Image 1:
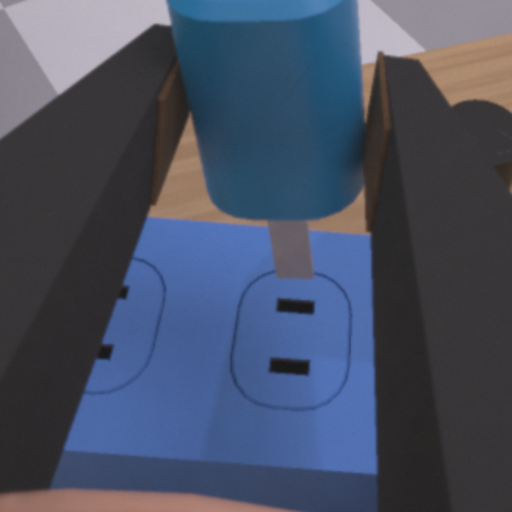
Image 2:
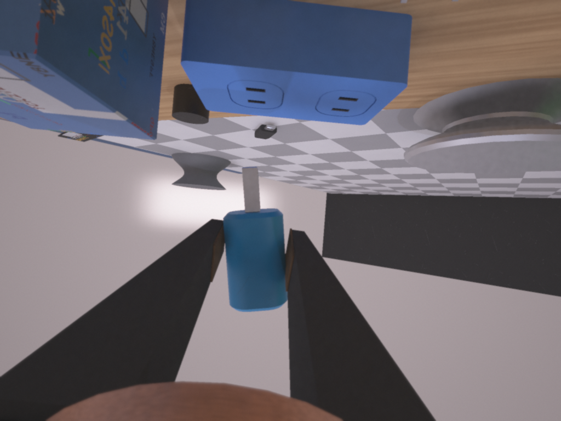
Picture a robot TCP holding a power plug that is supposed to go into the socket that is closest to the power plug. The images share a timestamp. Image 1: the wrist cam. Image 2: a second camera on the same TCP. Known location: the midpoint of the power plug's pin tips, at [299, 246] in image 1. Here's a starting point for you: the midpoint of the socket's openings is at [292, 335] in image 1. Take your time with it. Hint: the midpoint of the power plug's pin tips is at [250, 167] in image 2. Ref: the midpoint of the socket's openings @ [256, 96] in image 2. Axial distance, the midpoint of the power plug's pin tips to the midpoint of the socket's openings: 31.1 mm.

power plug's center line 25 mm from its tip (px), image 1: [285, 143]
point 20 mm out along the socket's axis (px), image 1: [296, 281]
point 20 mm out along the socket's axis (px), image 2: [252, 142]
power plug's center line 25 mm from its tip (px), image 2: [254, 225]
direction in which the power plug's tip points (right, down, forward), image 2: [-0.06, -0.99, -0.09]
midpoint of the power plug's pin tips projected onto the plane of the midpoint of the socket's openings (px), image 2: [256, 96]
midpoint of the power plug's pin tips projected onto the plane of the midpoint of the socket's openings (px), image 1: [292, 334]

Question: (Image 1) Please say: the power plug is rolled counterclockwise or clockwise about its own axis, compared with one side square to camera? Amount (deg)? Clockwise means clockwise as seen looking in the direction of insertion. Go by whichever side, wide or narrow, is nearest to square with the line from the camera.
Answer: 12° clockwise

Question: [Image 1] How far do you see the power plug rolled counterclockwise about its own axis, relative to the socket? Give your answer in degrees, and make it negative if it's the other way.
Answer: 0

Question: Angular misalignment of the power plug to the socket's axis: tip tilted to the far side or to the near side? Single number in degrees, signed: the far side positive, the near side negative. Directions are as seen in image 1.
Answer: -6

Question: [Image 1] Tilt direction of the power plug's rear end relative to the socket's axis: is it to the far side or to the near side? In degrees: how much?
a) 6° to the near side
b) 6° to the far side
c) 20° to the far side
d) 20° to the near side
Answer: b

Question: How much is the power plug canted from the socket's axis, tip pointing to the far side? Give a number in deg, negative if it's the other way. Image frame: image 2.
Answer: -5

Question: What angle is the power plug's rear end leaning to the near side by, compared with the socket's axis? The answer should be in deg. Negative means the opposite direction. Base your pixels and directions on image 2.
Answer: -5
